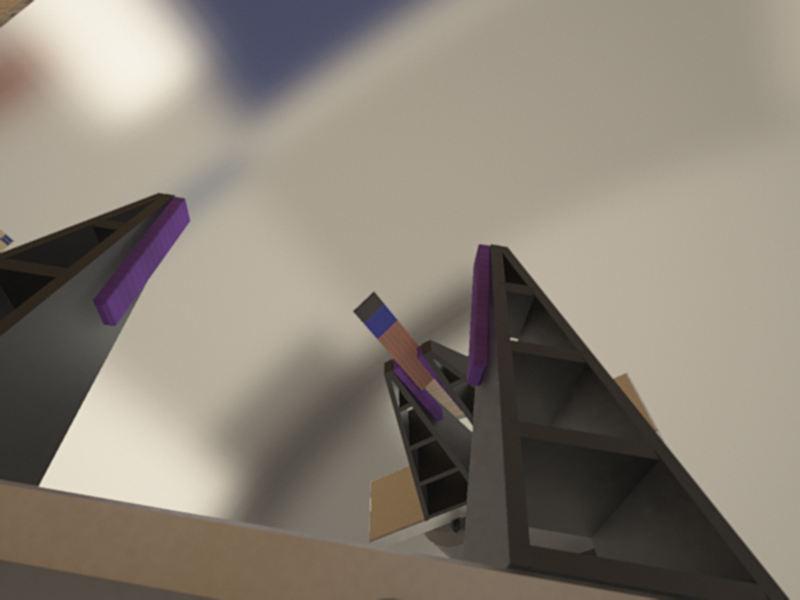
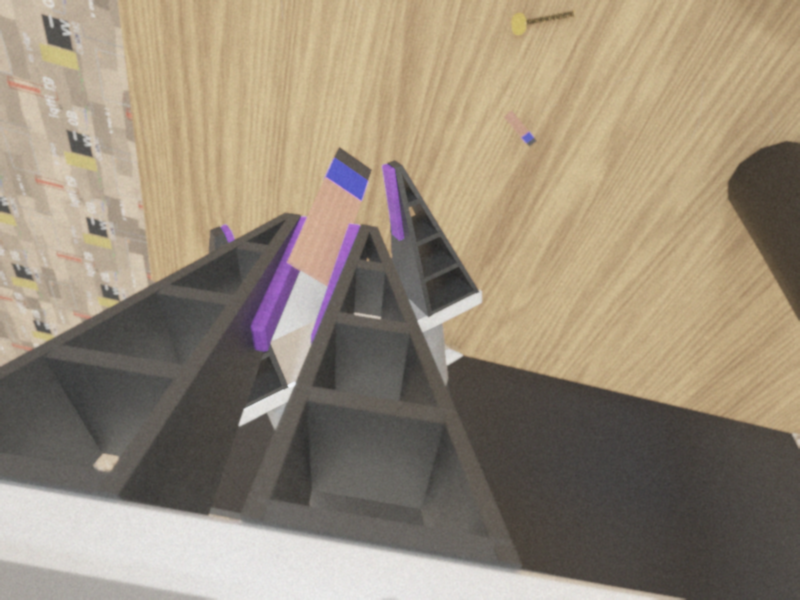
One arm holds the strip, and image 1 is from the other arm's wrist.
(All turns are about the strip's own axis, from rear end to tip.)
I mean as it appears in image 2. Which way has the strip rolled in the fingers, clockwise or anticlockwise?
clockwise

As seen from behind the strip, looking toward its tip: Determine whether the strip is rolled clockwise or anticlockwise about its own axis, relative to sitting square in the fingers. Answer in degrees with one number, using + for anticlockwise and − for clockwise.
-31

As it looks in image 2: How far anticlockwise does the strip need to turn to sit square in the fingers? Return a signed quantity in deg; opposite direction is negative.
+31
